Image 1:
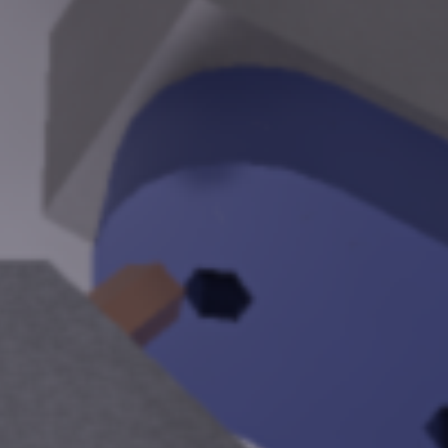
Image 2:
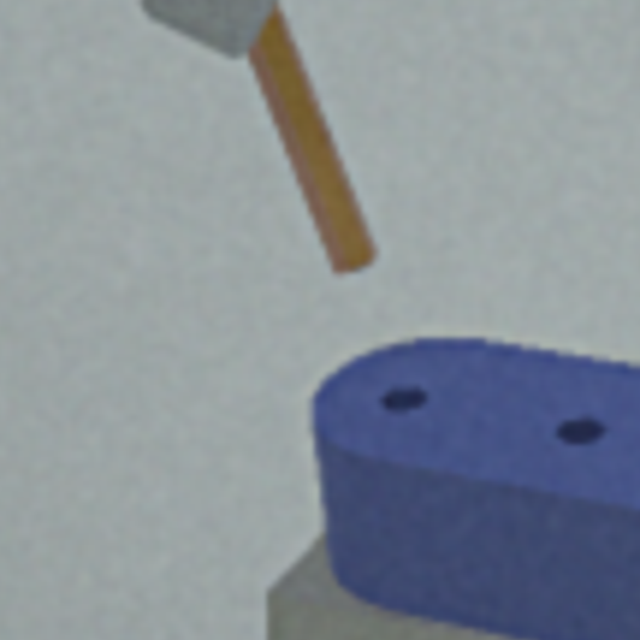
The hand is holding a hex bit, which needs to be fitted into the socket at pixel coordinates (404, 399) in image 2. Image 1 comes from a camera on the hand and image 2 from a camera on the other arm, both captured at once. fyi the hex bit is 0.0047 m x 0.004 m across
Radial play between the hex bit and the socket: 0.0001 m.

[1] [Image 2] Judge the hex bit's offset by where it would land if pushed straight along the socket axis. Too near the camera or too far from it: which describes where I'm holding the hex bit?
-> Too far from it.
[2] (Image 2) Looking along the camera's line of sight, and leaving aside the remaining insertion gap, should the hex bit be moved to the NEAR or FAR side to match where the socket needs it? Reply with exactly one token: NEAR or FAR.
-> NEAR
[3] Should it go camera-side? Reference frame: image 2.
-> Yes.
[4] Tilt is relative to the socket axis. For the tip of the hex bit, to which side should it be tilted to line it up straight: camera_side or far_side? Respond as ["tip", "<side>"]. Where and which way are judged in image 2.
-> ["tip", "far_side"]
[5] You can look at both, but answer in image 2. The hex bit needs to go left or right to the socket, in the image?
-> Right
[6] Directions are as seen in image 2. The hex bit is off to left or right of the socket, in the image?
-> Left
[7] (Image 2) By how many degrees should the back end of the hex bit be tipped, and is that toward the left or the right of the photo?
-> 15°, toward the right.
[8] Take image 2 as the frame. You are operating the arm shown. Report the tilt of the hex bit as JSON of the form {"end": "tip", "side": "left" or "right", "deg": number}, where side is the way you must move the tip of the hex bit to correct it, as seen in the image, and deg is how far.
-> {"end": "tip", "side": "left", "deg": 15}
